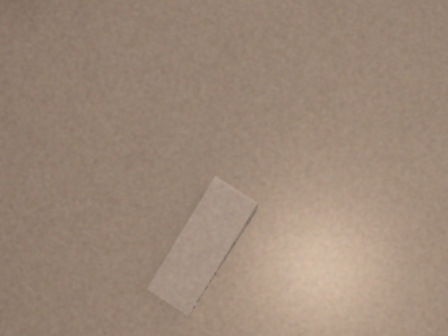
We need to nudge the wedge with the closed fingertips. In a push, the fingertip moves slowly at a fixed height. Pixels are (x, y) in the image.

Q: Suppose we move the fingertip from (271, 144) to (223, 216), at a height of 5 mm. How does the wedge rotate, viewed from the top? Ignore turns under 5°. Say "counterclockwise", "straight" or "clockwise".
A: straight
